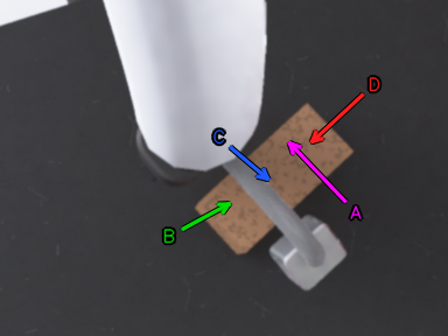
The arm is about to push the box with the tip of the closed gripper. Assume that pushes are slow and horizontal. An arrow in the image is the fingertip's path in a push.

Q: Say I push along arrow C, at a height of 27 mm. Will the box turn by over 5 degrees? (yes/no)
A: no
